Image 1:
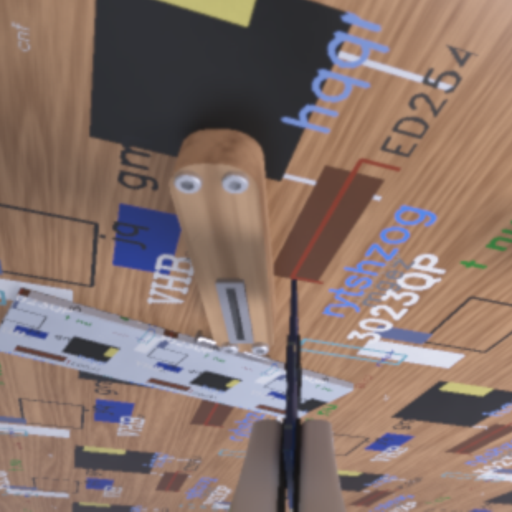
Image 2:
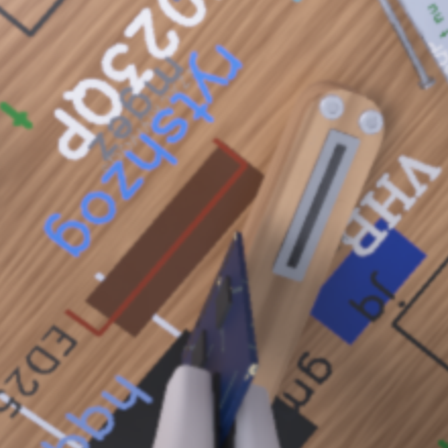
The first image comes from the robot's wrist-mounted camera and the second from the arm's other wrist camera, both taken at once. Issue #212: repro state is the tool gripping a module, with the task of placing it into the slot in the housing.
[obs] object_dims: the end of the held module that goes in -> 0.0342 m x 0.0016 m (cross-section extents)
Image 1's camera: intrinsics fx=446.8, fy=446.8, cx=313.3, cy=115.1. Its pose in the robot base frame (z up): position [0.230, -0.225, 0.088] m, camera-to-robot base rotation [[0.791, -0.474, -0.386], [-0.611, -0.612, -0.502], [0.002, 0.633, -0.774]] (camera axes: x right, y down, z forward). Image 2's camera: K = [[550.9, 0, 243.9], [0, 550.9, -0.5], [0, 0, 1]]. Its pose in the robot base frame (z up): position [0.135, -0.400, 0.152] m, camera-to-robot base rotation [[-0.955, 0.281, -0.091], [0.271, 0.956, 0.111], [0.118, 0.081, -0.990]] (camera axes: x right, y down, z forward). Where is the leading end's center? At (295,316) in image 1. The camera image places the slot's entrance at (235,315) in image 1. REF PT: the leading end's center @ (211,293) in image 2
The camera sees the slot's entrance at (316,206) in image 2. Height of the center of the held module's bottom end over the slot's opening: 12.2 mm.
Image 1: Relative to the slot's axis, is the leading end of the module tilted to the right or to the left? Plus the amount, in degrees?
Right, 0.5°

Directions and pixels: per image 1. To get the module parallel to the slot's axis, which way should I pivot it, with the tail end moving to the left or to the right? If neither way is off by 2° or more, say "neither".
neither

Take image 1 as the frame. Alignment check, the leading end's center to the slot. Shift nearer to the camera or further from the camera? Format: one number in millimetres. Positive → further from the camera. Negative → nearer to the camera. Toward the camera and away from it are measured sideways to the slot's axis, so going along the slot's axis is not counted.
26.0

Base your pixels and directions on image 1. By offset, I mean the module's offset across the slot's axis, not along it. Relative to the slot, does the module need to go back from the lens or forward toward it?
Back from the lens, 26.0 mm.

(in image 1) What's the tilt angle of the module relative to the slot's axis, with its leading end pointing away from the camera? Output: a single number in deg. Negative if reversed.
5.8
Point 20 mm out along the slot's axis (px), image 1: (227,380)
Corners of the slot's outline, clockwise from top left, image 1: (225,287), (234,287), (245,339), (236,339)
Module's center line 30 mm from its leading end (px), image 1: (291,439)
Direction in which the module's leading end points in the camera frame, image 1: [0.00, -0.55, 0.83]
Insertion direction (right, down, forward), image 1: [0.00, -0.63, 0.77]
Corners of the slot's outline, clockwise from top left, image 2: (337,142), (347,146), (295,269), (285,265)
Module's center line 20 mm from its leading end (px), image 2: (214,361)
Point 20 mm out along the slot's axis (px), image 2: (338,245)
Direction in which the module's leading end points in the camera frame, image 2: [-0.08, -0.17, 0.98]
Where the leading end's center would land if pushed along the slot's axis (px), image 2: (209,264)
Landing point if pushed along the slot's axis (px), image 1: (296,277)

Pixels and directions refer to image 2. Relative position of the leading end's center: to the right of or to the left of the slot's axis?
Left

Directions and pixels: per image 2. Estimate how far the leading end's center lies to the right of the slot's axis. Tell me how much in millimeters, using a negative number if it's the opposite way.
-31.3

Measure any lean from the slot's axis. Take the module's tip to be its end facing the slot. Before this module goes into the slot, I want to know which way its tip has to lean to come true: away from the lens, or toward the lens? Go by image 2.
Away from the lens

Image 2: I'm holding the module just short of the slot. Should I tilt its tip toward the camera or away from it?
Away from the camera.
